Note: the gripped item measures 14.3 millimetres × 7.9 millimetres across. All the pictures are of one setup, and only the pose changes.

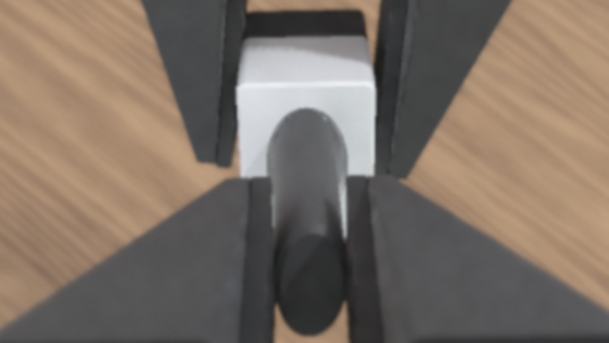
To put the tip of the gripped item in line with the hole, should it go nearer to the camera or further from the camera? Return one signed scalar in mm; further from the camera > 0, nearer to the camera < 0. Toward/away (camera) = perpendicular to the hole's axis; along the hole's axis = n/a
2

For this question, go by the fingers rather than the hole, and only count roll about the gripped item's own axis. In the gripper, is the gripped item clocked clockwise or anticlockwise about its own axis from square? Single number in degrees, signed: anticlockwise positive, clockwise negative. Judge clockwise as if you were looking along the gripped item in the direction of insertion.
-3

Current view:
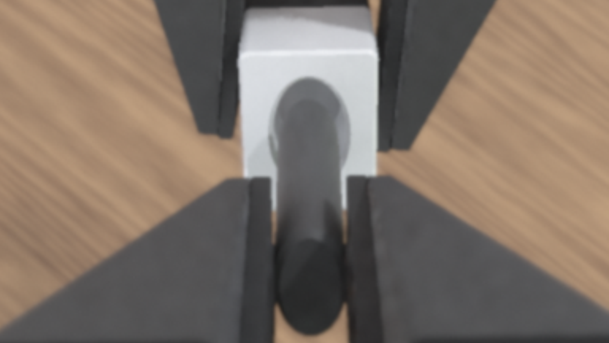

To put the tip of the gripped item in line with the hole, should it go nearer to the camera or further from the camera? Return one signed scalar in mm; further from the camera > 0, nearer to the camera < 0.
-1

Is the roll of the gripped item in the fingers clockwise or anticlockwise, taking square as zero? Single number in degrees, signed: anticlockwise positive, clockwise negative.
0

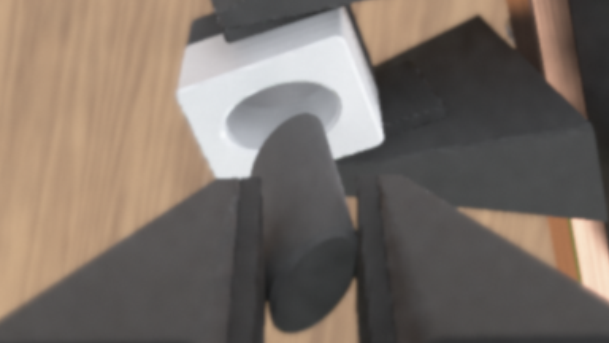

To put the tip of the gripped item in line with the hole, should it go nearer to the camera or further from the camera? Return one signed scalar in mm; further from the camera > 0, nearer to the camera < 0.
-2

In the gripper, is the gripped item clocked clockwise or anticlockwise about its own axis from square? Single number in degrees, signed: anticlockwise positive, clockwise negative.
-30

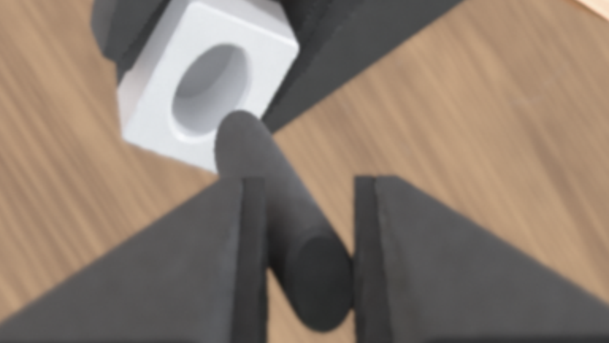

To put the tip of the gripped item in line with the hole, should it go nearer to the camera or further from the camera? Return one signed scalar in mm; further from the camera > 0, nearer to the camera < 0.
1

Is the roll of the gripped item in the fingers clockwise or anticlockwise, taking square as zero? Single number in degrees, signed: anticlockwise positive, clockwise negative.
9

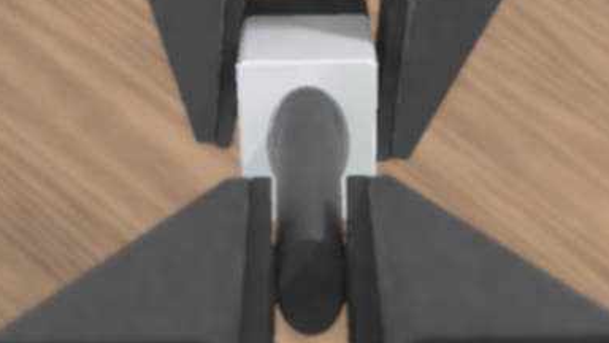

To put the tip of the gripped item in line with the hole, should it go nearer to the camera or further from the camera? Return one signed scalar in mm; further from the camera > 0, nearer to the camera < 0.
0

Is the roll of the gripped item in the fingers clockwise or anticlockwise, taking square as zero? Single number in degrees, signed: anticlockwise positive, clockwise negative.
0

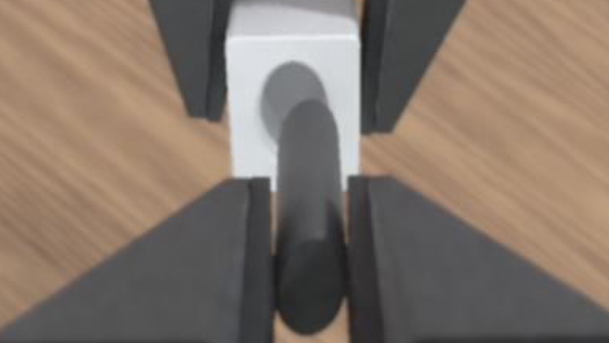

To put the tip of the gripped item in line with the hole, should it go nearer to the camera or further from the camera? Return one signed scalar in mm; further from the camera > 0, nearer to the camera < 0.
0

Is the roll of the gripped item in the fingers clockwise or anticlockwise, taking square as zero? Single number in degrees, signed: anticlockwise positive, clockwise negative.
-6

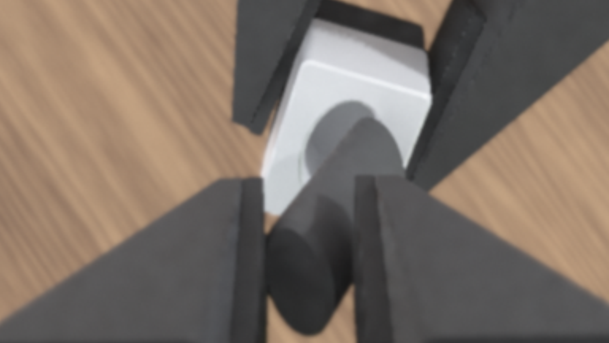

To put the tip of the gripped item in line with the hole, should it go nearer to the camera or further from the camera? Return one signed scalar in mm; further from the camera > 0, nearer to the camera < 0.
1

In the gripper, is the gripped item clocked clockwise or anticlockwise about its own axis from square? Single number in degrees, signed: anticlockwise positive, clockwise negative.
8

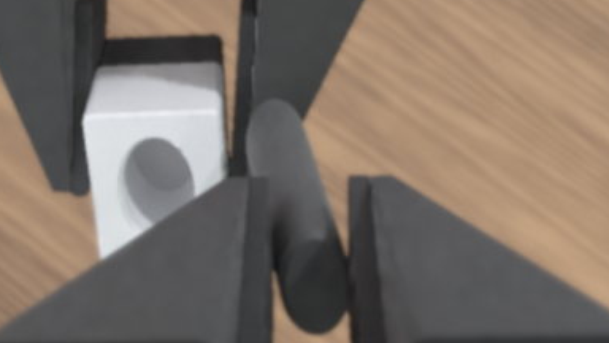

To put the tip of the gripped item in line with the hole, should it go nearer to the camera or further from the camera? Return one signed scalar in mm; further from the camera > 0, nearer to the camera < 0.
8

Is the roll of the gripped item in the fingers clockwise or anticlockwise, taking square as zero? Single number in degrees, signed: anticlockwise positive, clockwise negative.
4
